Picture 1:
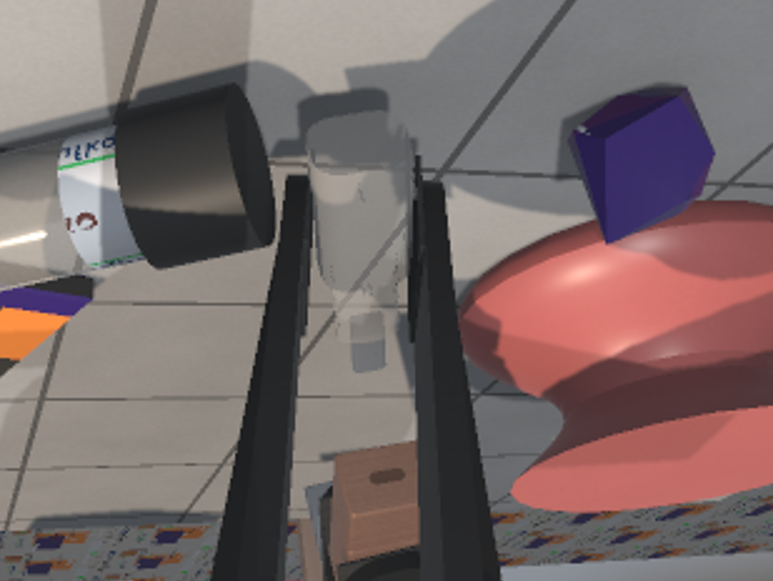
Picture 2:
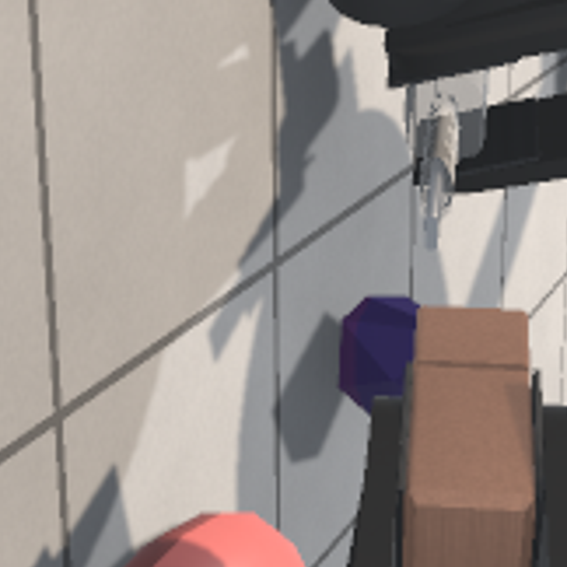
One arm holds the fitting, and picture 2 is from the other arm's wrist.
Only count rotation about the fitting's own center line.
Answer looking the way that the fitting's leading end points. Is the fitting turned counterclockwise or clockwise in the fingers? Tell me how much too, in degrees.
Counterclockwise, 13 degrees
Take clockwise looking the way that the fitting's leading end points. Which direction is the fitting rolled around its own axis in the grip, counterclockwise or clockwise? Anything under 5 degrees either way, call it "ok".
Counterclockwise
